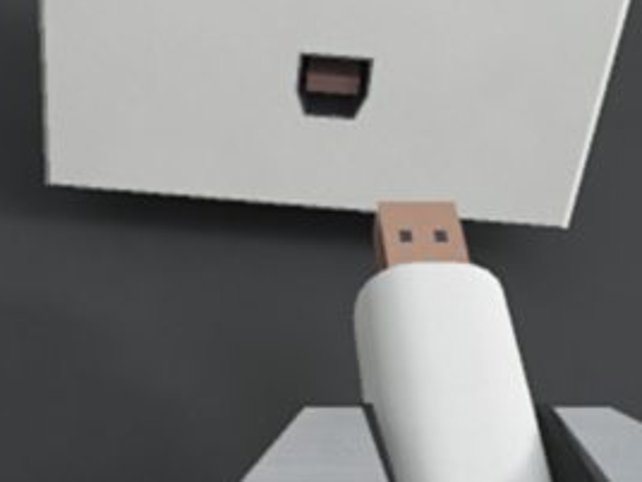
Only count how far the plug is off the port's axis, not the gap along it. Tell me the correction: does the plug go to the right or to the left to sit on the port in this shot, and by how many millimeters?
To the left, 8.0 millimeters
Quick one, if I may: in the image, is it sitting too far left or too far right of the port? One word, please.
right
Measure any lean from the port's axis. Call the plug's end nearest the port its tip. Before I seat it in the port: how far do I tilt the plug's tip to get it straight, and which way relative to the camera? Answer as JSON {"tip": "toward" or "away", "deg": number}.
{"tip": "away", "deg": 10}
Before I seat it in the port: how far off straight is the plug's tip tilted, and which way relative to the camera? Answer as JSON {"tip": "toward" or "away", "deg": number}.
{"tip": "toward", "deg": 10}
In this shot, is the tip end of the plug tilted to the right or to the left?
It's tilted to the left.
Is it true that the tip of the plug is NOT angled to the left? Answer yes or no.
no
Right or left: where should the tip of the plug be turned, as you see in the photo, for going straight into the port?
right
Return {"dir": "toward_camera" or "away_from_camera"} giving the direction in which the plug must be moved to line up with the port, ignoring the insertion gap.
{"dir": "toward_camera"}
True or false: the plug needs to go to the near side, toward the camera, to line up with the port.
True
